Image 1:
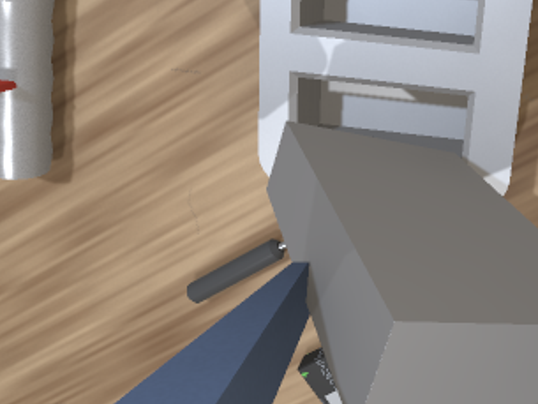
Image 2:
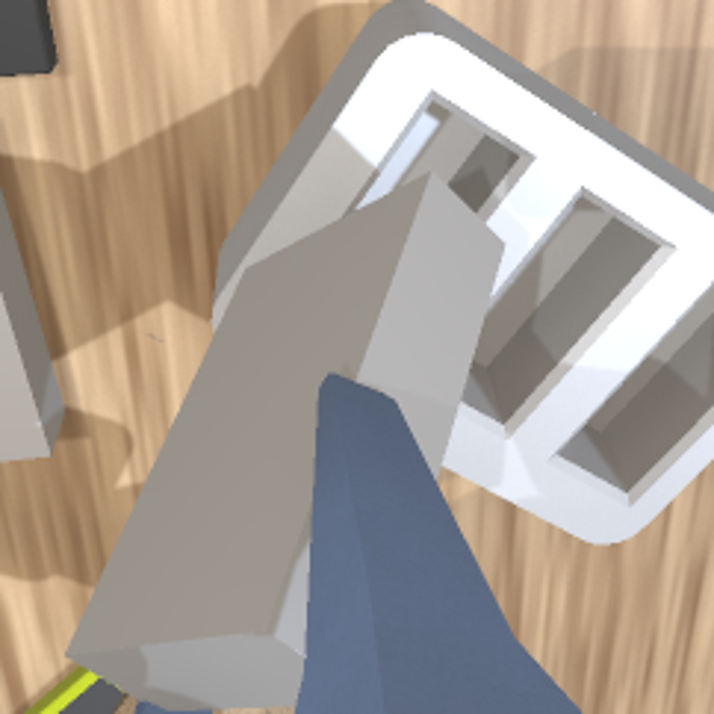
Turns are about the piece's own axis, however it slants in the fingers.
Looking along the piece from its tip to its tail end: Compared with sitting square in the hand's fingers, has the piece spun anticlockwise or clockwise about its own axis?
anticlockwise
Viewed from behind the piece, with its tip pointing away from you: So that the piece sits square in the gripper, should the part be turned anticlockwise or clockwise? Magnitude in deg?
21° anticlockwise
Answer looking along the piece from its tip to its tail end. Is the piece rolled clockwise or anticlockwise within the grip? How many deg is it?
21° anticlockwise
